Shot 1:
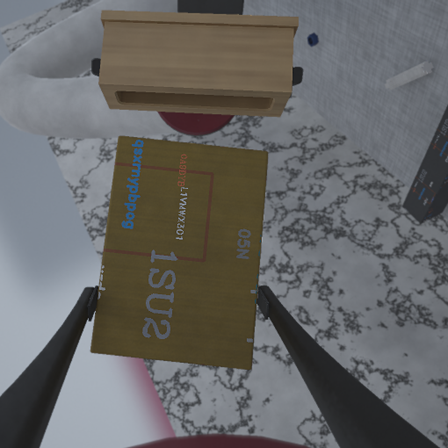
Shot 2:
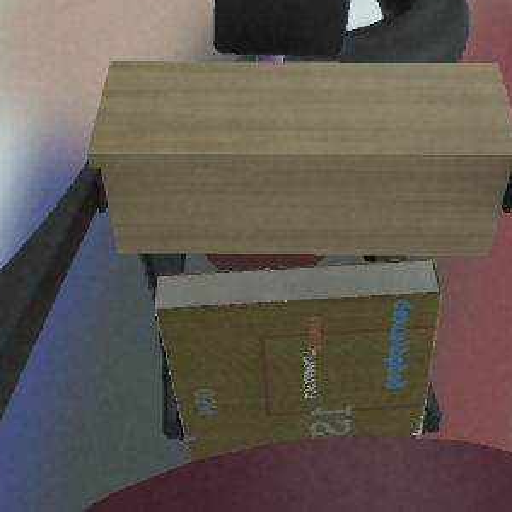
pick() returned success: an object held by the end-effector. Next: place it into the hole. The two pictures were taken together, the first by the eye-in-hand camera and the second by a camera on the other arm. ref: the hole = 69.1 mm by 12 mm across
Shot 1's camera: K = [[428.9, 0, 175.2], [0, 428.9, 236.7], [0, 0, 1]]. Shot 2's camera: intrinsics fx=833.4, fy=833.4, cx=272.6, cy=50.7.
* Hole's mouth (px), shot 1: (194, 101)
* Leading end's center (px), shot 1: (192, 147)
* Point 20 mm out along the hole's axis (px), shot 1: (191, 144)
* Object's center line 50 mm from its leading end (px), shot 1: (181, 255)
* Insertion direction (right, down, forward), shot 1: [0.07, -0.99, 0.14]
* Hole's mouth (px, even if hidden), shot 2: (301, 211)
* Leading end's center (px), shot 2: (298, 284)
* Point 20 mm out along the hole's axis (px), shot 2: (300, 263)
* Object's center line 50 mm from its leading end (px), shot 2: (302, 390)
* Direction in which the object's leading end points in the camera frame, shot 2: [-0.04, -0.77, -0.64]
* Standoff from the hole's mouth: 18.9 mm
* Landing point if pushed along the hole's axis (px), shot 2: (299, 234)
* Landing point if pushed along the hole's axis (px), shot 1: (195, 108)
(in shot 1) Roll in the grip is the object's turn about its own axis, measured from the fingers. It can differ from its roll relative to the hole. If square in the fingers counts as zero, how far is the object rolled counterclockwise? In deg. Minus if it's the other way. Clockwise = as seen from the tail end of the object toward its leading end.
1
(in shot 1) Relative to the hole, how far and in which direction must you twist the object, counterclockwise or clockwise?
Twist it 3° counterclockwise.
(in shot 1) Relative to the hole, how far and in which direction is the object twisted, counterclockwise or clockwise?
It's twisted 3° clockwise.
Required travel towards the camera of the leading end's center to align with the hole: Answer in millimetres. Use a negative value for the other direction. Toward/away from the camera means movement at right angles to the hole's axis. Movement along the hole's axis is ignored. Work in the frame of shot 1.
6.6
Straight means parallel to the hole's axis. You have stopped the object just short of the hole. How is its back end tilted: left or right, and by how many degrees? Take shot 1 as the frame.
Left, 2°
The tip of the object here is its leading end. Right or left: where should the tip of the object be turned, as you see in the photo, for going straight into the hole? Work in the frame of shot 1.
left
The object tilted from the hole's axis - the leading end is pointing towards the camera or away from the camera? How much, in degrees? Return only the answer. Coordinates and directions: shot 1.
0°
